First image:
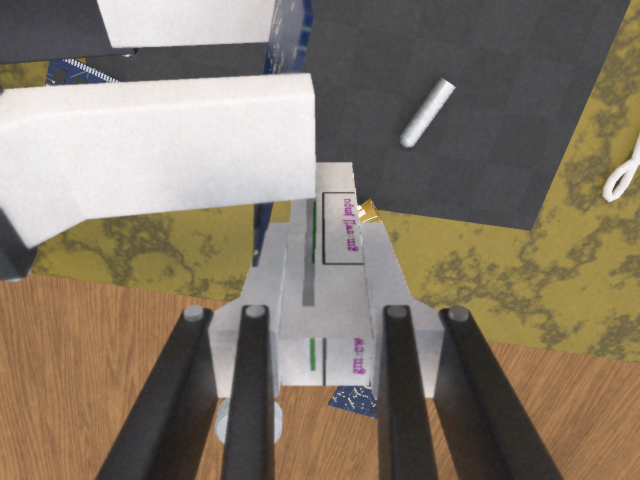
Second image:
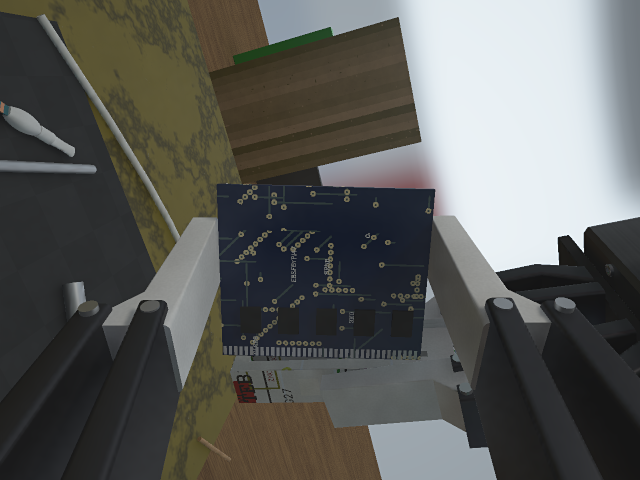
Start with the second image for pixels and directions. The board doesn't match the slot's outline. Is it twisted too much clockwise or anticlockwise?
anticlockwise

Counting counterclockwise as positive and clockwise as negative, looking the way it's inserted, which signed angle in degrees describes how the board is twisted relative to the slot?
6°

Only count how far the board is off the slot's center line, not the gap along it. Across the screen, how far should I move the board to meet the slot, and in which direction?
6 mm to the right

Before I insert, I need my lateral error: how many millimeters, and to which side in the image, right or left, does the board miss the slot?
6 mm, left

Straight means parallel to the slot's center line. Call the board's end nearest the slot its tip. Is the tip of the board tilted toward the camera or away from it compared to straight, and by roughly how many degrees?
Toward the camera, 12°

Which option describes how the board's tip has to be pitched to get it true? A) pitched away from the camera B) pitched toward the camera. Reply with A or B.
A

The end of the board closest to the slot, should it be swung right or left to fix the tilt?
It should be swung right.

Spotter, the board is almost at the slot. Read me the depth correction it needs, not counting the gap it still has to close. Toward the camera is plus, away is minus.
-16 mm
